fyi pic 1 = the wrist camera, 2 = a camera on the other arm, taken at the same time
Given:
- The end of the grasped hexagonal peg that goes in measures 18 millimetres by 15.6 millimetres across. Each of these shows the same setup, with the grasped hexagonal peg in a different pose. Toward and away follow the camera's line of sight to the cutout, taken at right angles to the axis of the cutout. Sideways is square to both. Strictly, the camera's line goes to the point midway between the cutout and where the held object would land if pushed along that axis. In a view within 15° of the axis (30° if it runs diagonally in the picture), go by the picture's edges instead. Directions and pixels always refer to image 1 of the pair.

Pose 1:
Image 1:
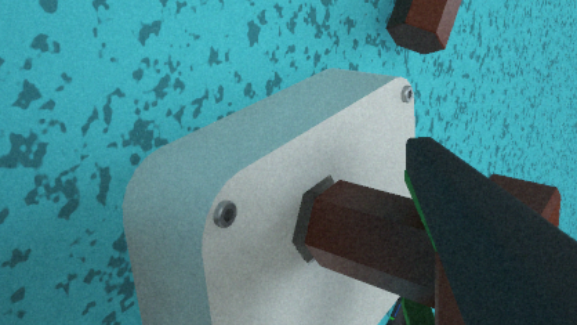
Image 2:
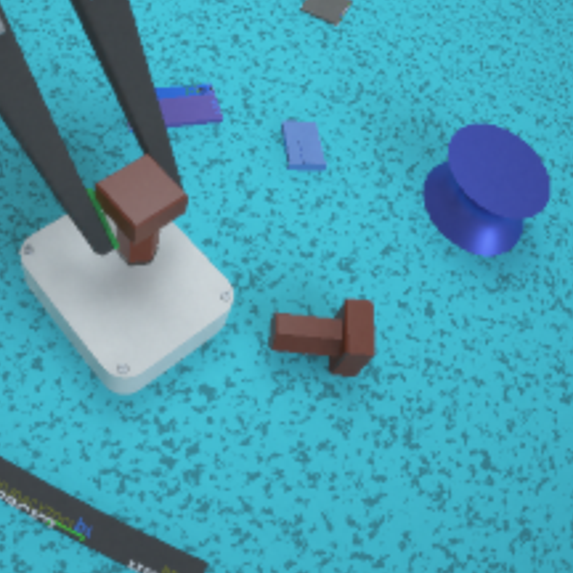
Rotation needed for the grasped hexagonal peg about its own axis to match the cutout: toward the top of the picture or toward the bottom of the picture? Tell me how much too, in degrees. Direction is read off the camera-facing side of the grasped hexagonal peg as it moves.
0 degrees
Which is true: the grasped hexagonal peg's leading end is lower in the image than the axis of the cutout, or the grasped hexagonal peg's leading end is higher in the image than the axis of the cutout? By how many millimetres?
Higher, 0.1 mm
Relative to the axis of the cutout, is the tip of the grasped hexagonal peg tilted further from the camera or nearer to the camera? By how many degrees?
0 degrees
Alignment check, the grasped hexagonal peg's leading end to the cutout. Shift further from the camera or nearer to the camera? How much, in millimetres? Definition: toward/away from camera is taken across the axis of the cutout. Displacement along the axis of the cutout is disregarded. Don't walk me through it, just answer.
Nearer, 0.1 mm
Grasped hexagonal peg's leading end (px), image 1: (328, 221)
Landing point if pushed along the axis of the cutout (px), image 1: (319, 219)
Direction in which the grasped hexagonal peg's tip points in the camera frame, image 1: [-0.81, -0.13, 0.57]

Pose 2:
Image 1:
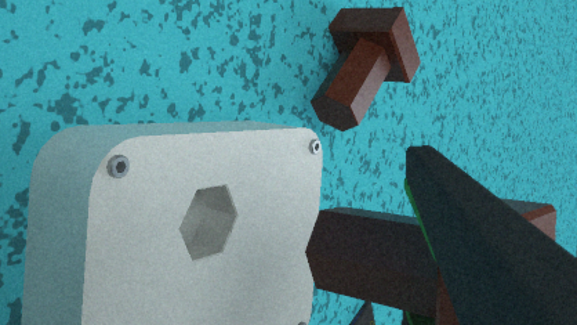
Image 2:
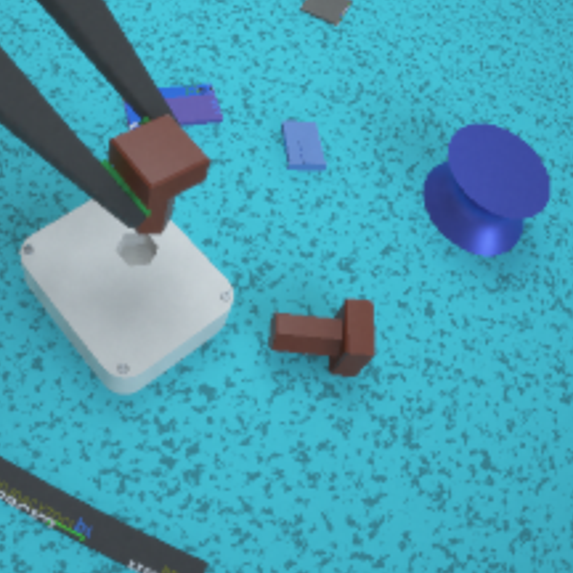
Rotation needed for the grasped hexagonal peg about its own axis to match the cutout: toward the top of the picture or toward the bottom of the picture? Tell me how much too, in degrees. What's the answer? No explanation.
Down, 4 degrees
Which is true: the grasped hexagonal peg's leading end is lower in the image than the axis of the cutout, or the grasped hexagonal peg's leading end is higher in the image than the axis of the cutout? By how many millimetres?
Higher, 2.0 mm
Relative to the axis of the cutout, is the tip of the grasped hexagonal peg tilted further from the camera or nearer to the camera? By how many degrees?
Further, 1 degree
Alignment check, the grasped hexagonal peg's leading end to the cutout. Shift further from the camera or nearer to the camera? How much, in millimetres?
Nearer, 4.8 mm
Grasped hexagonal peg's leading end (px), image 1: (328, 245)
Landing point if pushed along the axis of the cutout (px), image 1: (225, 217)
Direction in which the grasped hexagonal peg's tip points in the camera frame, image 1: [-0.82, -0.01, 0.58]
